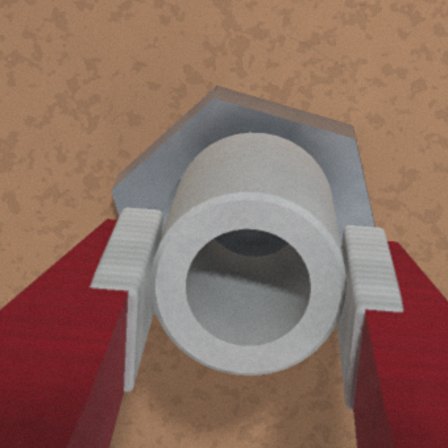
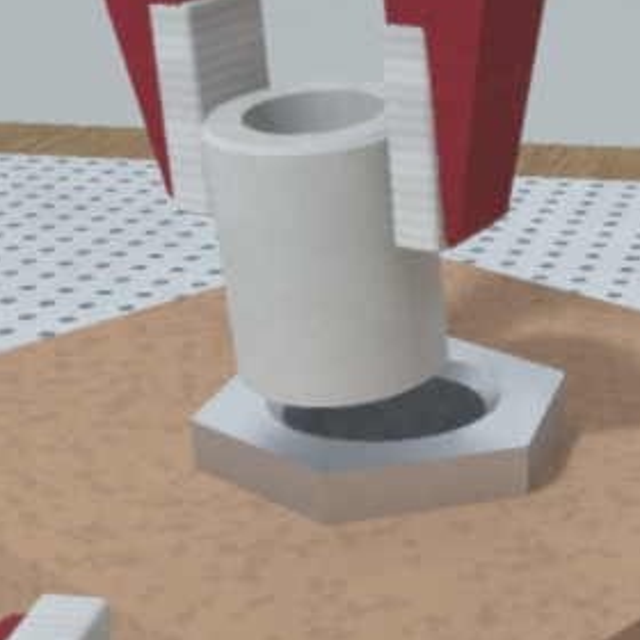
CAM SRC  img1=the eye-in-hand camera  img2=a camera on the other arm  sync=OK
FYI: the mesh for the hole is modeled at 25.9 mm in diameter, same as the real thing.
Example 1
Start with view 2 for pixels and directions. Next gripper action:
Swing the held component's tail end 4° right and 5° away from the camera, pivoting on its leading end. Shift the held component 4.7 mm right and 5.6 mm away from the camera. Then push it straight in.
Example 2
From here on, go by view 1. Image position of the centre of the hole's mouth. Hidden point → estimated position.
(249, 229)
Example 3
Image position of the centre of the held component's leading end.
(254, 209)
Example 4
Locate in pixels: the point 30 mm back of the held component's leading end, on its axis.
(248, 285)
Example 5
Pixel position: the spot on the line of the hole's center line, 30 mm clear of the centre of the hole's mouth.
(240, 325)
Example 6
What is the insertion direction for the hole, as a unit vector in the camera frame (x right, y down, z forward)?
[0.01, -0.31, 0.95]
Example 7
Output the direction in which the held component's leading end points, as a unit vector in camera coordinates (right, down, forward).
[0.00, -0.21, 0.98]
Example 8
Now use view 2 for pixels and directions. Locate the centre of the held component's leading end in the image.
(343, 358)
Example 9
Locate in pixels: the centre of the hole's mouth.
(384, 395)
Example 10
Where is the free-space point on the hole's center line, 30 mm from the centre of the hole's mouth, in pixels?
(374, 162)
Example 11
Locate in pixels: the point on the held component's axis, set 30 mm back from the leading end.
(314, 119)
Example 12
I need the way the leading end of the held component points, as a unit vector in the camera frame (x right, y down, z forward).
[0.06, 0.88, 0.47]
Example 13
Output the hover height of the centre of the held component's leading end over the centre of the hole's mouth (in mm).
7.3 mm
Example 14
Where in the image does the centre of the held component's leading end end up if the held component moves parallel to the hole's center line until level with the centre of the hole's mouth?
(346, 413)
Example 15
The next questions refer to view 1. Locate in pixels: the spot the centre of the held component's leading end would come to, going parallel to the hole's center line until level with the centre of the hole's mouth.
(255, 190)
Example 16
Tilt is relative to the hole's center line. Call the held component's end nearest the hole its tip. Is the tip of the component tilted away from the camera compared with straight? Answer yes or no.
yes
